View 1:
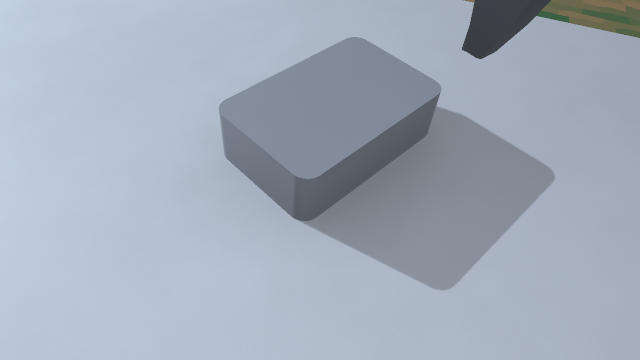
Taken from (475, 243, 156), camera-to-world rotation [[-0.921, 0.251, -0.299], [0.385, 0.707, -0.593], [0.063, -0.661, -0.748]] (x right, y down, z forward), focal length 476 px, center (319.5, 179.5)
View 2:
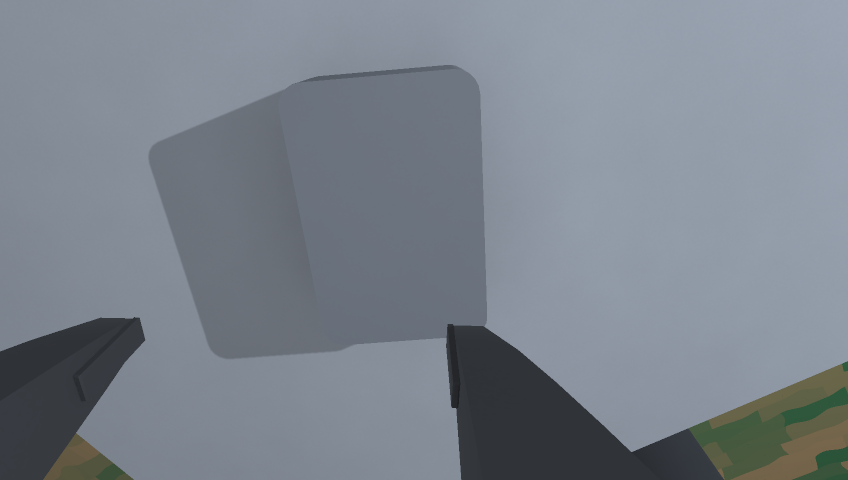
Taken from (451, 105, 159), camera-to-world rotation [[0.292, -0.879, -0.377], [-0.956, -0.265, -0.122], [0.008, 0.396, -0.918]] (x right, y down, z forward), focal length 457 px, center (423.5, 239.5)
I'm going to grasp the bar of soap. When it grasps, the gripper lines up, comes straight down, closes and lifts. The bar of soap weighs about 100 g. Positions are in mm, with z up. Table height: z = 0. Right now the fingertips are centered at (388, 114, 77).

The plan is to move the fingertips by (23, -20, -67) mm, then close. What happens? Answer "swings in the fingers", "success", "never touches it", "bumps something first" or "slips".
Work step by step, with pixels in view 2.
Open fingertips: (319, 171) and (512, 177)
Their height above the table: 9 mm
Way in: a finger hits the bar of soap at (306, 177).
Answer: bumps something first

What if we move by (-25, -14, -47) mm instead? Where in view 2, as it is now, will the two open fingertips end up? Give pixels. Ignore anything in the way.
(259, 317) and (454, 321)

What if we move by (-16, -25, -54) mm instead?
(303, 291) and (492, 295)

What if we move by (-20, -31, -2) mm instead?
(273, 419) and (539, 423)

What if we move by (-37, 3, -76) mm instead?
(237, 292) and (401, 296)
